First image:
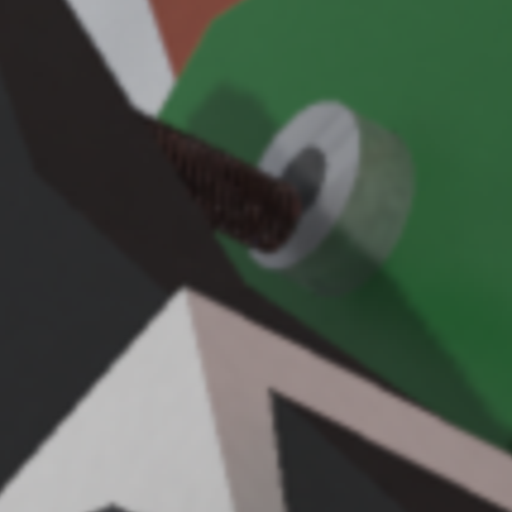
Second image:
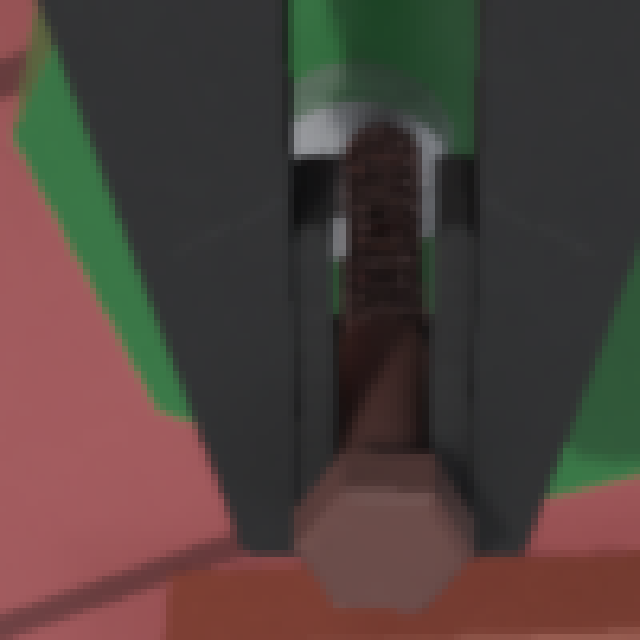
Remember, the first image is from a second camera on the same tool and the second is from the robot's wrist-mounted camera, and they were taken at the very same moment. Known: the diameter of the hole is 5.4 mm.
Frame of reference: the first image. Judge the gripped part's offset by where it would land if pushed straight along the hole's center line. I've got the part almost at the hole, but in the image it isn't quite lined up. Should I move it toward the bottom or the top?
top
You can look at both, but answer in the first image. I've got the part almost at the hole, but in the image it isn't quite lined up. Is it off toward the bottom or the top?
bottom
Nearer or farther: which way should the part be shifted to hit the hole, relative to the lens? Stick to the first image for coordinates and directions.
Farther
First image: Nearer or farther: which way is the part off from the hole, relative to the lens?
Nearer
